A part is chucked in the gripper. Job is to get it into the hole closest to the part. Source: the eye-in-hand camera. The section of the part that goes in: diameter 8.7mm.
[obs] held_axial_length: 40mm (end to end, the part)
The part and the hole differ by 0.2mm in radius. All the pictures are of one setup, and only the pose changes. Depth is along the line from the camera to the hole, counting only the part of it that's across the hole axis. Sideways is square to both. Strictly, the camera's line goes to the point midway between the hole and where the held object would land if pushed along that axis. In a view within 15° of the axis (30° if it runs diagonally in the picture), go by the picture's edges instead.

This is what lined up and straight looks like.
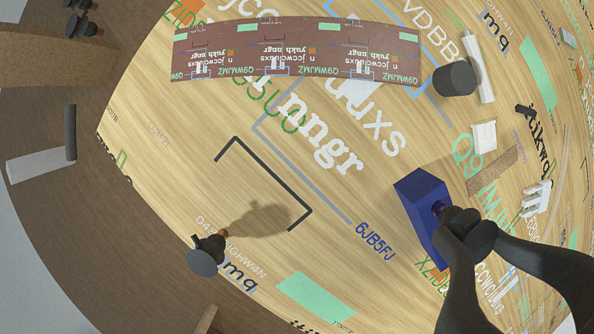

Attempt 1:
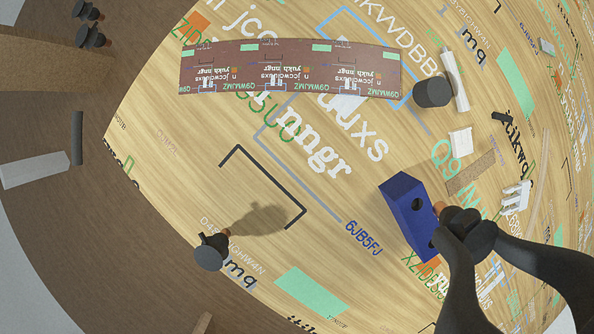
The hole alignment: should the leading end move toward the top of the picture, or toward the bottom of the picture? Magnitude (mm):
Down, 5.8 mm
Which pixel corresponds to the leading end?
(438, 207)
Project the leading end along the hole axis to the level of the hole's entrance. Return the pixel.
(421, 196)
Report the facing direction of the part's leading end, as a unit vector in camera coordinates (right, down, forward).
[0.08, -0.23, 0.97]

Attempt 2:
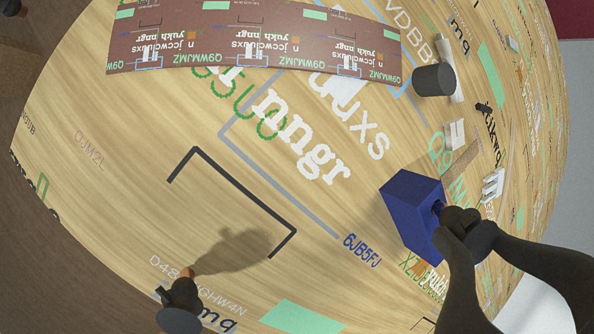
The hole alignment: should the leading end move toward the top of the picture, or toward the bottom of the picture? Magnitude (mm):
0.0 mm
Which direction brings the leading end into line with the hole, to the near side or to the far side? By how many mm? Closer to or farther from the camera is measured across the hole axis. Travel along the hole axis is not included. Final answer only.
0.0 mm
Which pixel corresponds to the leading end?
(438, 207)
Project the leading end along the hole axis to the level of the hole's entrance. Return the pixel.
(436, 207)
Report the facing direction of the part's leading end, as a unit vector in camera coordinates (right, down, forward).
[0.08, -0.23, 0.97]

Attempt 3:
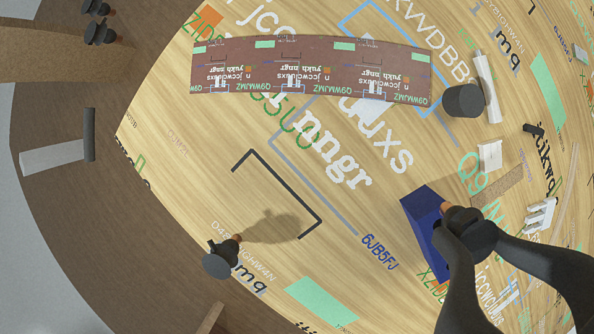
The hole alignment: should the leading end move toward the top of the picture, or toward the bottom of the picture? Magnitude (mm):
Down, 9.5 mm
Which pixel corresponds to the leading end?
(445, 208)
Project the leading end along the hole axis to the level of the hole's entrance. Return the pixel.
(443, 206)
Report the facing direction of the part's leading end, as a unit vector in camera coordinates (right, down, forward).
[0.23, -0.21, 0.95]

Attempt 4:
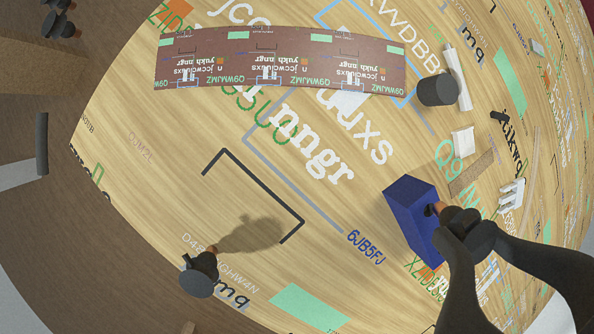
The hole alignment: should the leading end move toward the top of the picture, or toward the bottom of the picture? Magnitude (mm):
Down, 3.6 mm
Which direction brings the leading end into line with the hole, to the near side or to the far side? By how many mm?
Far side, 3.2 mm
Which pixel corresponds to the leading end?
(438, 207)
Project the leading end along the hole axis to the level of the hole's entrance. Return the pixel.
(429, 202)
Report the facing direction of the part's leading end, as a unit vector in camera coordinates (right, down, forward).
[0.08, -0.23, 0.97]

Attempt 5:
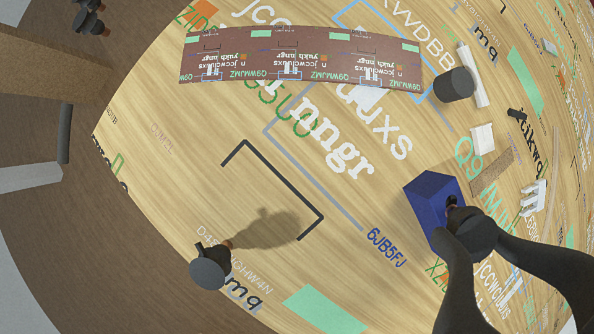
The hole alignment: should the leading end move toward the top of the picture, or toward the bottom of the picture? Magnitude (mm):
Up, 4.7 mm
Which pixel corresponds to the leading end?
(451, 211)
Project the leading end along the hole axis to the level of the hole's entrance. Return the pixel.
(450, 210)
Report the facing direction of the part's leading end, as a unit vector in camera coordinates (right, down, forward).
[0.37, -0.11, 0.92]

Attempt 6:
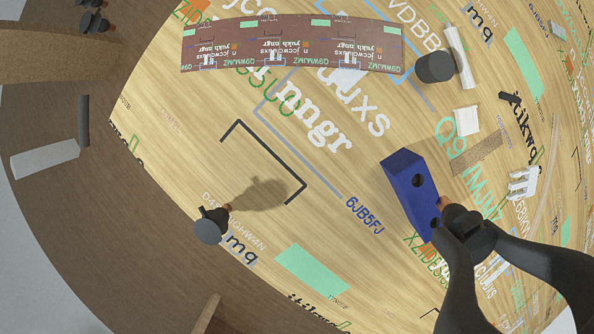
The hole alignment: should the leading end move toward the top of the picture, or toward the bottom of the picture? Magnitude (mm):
Up, 0.5 mm
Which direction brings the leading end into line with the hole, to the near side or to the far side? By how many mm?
Near side, 8.4 mm
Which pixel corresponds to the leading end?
(442, 202)
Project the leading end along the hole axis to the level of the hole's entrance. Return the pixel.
(425, 188)
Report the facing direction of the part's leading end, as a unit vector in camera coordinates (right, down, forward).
[0.12, -0.37, 0.92]

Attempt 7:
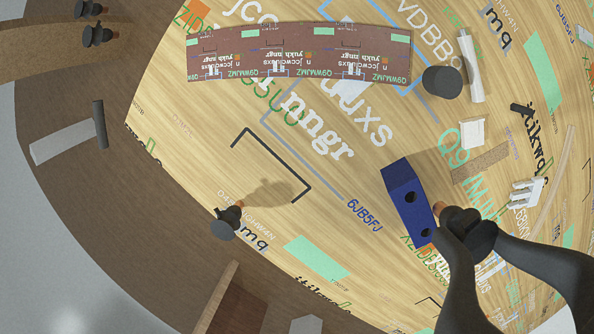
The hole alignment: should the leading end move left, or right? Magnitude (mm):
Left, 11.6 mm
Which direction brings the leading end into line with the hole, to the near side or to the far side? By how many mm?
Far side, 1.9 mm
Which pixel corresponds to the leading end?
(438, 207)
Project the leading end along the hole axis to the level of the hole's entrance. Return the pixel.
(424, 185)
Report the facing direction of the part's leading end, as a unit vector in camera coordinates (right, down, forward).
[0.08, -0.23, 0.97]
